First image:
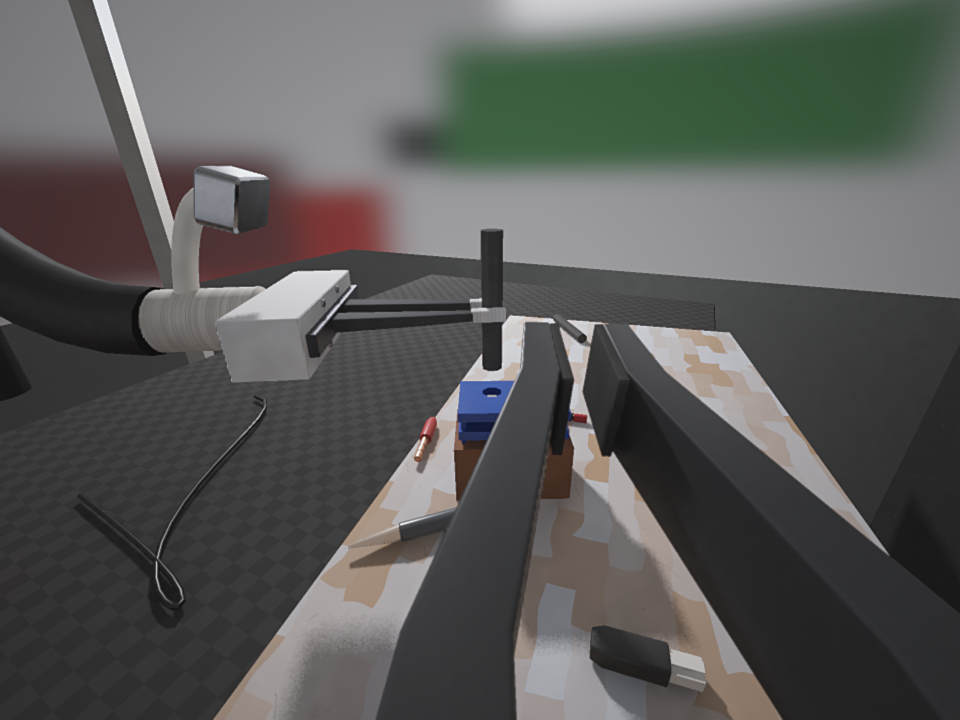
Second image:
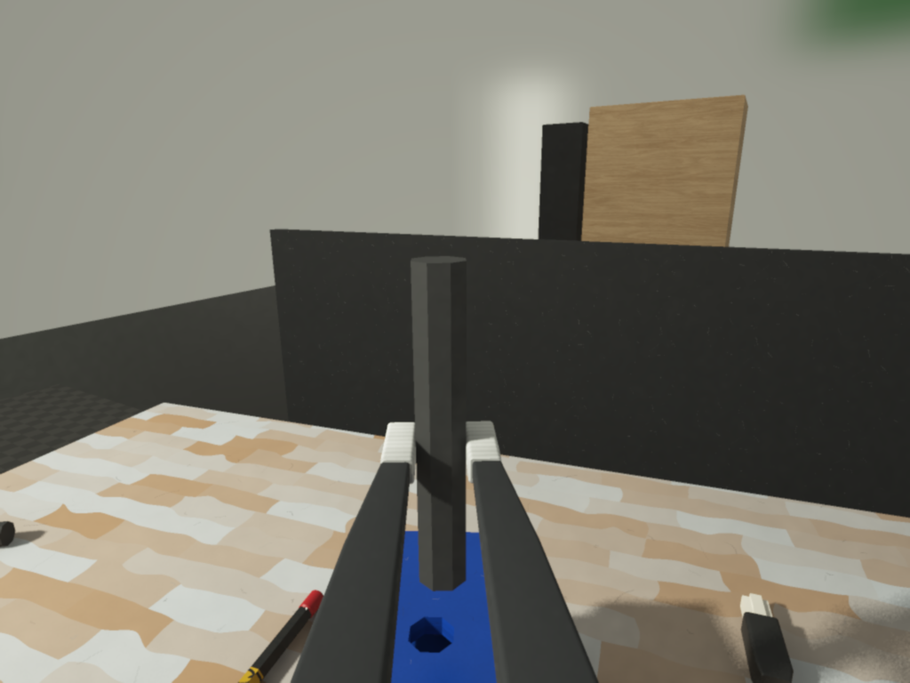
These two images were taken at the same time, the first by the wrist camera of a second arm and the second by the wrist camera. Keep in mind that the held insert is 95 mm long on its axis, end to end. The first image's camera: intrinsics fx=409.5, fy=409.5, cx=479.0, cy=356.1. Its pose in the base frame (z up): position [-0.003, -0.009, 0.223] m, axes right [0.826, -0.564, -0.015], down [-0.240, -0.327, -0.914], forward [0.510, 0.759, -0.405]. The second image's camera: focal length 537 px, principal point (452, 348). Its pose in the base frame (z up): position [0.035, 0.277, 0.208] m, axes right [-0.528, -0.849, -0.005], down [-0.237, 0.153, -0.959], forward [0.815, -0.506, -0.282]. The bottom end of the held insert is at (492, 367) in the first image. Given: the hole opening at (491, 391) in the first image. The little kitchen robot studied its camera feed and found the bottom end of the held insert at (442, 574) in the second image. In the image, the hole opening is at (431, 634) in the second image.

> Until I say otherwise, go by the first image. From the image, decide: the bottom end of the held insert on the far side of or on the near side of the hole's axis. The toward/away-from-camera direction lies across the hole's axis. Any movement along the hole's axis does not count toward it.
Near side
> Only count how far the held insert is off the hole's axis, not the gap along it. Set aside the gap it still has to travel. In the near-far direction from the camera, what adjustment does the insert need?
Move it farther from the camera.
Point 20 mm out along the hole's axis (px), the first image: (491, 367)
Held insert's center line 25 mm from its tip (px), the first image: (492, 334)
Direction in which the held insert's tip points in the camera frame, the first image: [0.02, 0.91, 0.40]
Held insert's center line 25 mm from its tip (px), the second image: (441, 502)
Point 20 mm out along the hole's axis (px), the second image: (430, 581)
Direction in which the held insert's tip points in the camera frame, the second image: [0.01, 0.96, 0.28]
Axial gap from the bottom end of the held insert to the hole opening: 0.0224 m
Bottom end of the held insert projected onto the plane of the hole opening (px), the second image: (443, 634)
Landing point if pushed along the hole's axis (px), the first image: (492, 394)
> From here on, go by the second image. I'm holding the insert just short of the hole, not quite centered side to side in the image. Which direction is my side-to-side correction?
Leftward.
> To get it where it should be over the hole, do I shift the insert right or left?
left
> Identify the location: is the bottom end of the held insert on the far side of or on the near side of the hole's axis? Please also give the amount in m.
0.0002 m to the near side
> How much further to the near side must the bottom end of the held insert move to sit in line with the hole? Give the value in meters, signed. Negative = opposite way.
-0.0002
